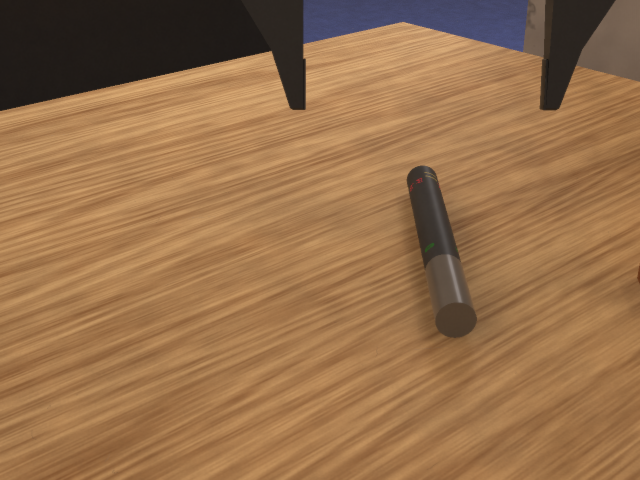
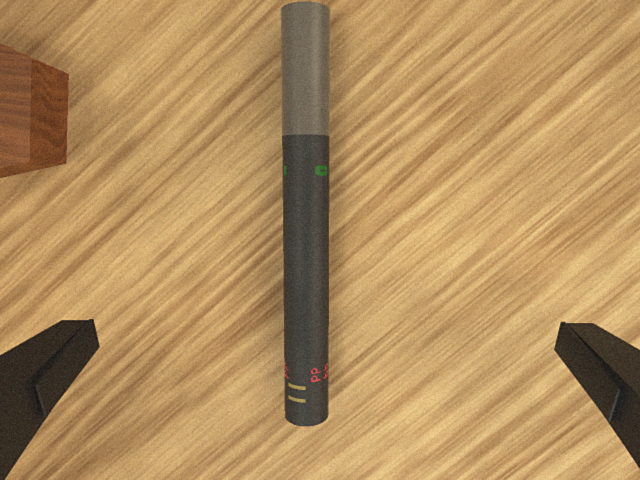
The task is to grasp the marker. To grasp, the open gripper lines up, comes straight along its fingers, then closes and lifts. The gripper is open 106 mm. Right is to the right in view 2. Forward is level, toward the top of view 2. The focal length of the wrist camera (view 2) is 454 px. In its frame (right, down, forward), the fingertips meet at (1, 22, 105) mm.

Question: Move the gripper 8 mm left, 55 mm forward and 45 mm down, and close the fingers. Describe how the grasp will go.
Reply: The fingers miss it, and close on air.

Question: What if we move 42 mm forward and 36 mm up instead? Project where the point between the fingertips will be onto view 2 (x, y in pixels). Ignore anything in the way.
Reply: (325, 130)
